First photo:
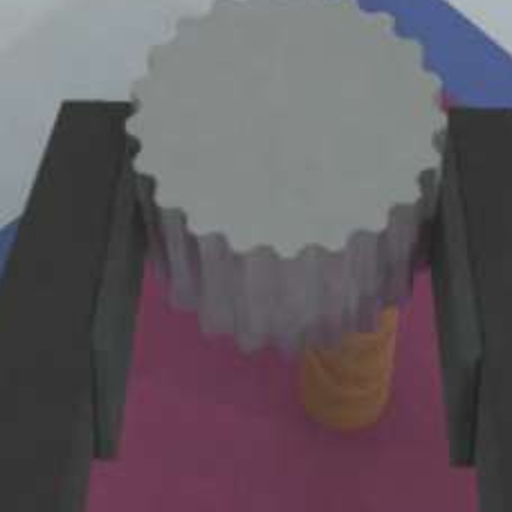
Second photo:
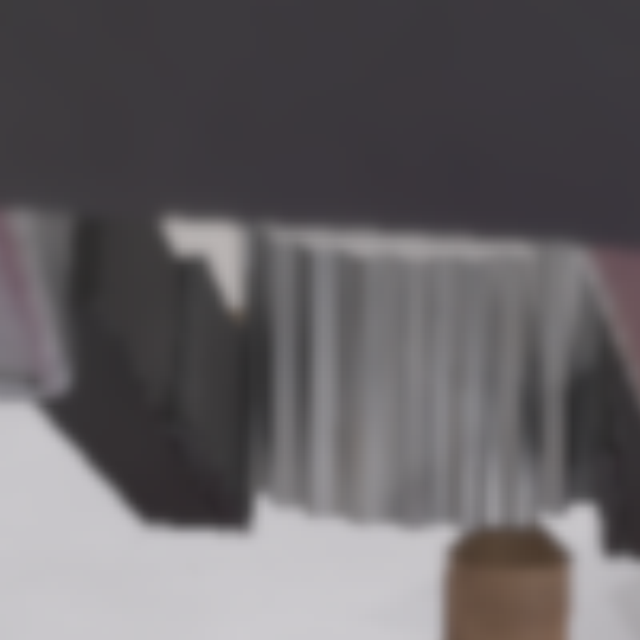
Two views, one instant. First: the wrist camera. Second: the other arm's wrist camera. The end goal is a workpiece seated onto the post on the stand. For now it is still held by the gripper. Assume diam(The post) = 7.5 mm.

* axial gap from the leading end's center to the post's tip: 2.4 mm
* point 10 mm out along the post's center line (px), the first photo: (362, 159)
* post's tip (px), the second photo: (510, 524)
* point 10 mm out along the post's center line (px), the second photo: (519, 348)
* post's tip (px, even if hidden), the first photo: (356, 231)
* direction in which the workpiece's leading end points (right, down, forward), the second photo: [-0.02, 0.89, 0.46]
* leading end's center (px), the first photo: (290, 221)
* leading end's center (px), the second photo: (426, 480)
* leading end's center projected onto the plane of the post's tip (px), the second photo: (424, 521)
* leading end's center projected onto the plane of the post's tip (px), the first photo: (289, 237)
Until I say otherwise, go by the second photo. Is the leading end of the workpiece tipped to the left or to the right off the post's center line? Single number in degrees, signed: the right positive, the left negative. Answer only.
2
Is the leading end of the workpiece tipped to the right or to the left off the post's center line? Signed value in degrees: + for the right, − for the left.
2
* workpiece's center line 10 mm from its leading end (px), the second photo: (428, 302)
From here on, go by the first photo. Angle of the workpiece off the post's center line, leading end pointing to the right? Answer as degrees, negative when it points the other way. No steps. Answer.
2
